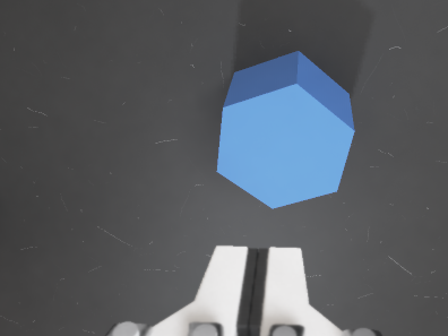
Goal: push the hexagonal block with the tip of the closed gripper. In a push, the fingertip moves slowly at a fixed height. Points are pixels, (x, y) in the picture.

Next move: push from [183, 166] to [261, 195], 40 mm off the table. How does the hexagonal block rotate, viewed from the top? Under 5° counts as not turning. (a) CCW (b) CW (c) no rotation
a
